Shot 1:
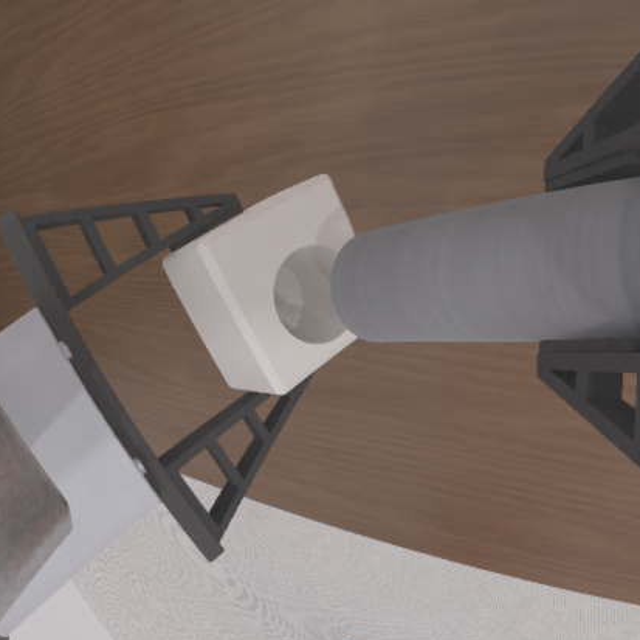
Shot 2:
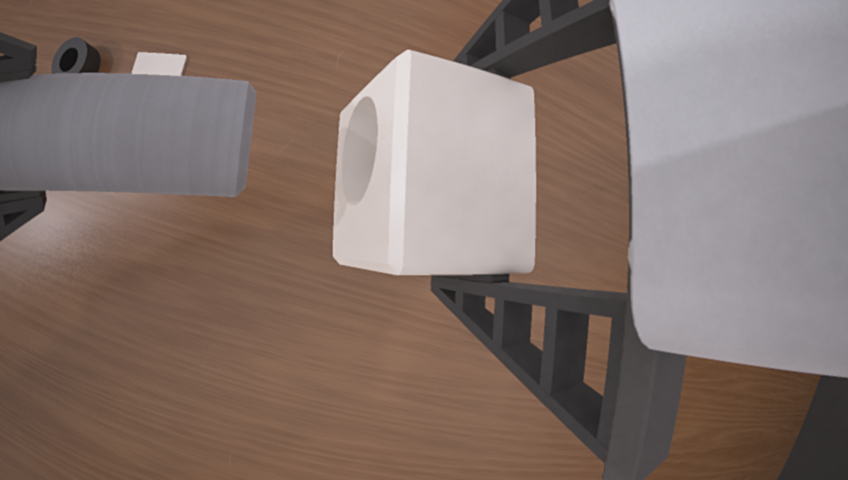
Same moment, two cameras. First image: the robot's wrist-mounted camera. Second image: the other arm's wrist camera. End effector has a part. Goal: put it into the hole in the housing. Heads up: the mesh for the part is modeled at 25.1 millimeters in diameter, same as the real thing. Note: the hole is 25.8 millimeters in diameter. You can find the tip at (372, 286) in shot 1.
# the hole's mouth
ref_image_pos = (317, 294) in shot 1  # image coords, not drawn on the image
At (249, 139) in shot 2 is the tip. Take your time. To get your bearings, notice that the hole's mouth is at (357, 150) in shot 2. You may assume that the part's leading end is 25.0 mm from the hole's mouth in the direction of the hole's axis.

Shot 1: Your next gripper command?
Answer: It's lined up and straight, so guide it straight in.
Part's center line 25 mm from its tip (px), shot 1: (445, 278)
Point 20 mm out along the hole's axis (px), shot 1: (360, 288)
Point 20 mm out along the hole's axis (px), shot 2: (271, 141)
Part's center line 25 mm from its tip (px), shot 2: (139, 133)
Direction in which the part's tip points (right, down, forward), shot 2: [0.88, 0.03, 0.48]
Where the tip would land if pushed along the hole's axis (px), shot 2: (357, 150)
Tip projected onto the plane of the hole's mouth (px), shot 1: (317, 294)
